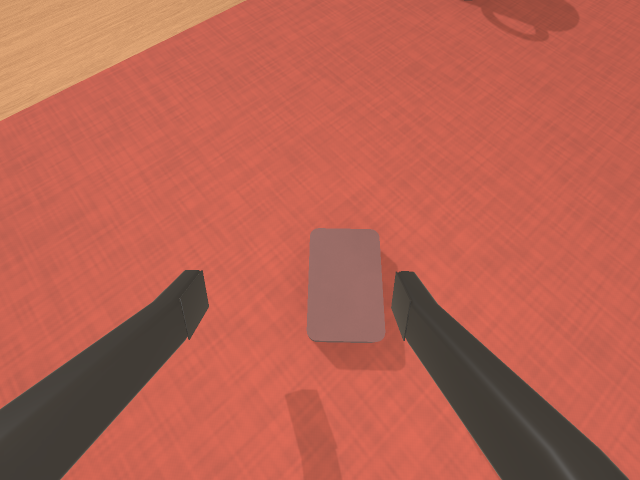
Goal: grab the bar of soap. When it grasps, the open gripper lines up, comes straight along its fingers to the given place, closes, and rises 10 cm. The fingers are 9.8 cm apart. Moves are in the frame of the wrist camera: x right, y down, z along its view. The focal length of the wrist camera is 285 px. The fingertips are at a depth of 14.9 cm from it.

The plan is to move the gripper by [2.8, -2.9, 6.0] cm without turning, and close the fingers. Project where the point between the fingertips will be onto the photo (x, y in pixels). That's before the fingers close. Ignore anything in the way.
[343, 236]

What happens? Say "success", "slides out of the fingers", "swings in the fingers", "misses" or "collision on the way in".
success

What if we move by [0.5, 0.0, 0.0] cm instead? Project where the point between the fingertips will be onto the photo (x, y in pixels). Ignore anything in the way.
[310, 288]

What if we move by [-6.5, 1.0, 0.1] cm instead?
[176, 307]

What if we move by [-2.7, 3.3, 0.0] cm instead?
[248, 352]

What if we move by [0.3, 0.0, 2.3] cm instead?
[307, 282]

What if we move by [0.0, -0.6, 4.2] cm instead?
[304, 270]

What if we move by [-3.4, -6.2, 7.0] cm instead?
[262, 192]
